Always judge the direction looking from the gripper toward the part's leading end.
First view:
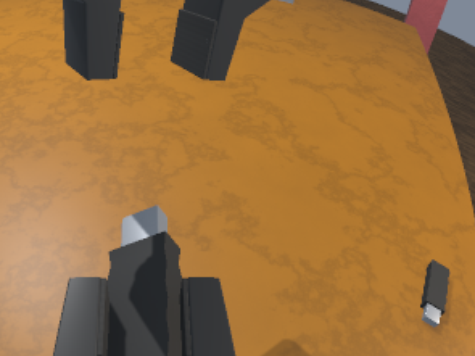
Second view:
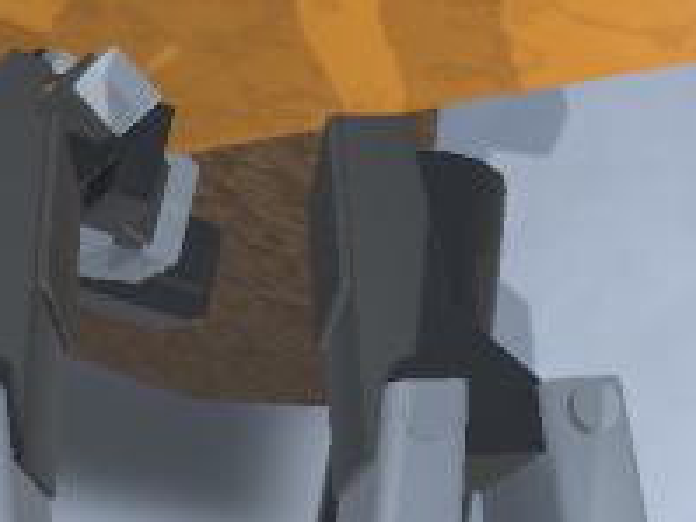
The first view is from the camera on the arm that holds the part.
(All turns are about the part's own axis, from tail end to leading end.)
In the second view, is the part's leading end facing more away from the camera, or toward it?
Toward

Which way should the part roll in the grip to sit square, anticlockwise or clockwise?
Clockwise

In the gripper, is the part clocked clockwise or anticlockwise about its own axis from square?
Anticlockwise
